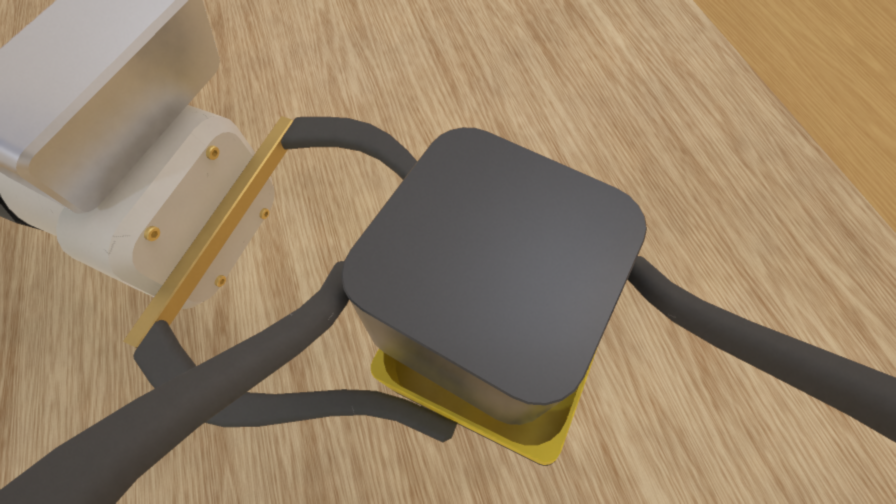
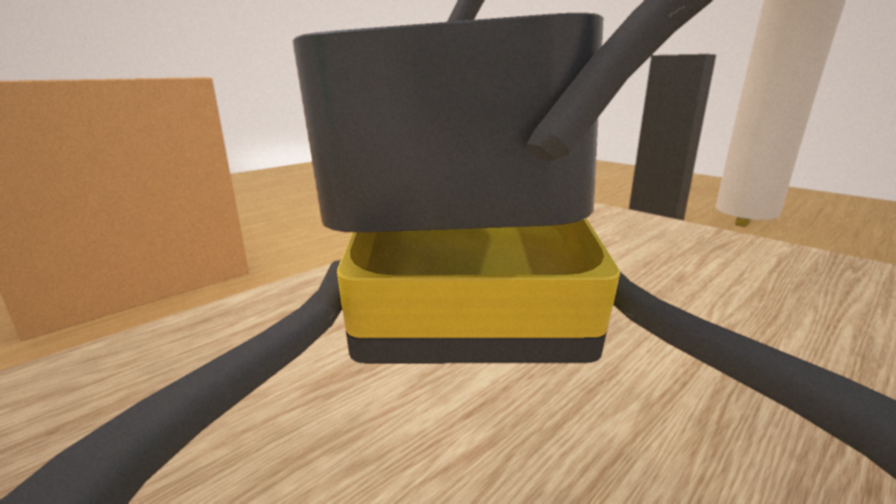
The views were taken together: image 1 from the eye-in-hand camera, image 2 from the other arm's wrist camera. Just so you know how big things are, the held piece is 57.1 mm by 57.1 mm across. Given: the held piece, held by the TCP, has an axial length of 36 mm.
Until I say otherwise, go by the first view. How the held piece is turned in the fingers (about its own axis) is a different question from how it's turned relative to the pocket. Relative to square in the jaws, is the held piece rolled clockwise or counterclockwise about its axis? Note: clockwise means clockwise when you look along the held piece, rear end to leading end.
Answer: clockwise
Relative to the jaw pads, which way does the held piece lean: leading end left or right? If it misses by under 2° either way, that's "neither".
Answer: neither
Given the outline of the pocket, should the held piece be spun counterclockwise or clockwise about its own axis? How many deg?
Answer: counterclockwise, 4.2°
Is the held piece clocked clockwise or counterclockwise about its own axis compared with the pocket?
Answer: clockwise
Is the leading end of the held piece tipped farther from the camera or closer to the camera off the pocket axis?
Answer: farther
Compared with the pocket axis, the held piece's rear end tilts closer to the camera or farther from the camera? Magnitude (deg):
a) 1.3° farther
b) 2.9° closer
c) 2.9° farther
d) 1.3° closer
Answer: b
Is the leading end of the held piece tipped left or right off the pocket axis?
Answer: left
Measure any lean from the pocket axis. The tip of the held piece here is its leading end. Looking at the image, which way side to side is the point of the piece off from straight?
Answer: Left
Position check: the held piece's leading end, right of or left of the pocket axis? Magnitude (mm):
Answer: left, 0.5 mm
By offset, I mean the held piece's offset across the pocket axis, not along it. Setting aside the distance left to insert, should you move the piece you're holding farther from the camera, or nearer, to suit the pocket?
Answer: Nearer
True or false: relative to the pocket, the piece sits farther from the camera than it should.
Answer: True
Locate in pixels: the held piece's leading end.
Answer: (486, 299)
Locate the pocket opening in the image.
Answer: (494, 322)
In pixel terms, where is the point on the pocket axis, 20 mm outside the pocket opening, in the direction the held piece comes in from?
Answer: (488, 299)
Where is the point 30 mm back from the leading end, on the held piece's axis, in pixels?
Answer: (495, 255)
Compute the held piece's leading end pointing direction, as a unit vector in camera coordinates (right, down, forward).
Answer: [0.00, 0.45, 0.89]
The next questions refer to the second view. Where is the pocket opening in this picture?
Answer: (472, 216)
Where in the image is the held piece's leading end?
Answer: (459, 195)
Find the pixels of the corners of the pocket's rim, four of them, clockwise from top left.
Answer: (377, 178), (558, 178), (618, 274), (340, 275)
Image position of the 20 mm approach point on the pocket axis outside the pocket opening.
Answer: (474, 141)
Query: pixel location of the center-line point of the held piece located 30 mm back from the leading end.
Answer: (452, 65)
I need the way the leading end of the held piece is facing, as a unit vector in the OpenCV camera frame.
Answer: [0.06, 0.94, 0.34]
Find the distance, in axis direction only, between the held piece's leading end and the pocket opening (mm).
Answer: 7.4 mm
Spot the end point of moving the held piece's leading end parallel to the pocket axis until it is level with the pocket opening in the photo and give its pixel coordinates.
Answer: (459, 222)
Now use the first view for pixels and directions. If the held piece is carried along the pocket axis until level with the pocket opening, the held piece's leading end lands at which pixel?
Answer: (489, 308)
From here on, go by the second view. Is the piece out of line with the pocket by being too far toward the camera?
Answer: Yes
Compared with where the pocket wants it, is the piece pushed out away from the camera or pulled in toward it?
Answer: Pulled in
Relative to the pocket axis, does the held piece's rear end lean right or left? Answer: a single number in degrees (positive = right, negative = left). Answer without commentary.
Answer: -3.8
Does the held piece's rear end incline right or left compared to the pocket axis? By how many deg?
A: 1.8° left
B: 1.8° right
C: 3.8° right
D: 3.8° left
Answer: D
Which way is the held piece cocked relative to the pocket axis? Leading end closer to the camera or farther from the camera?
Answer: closer
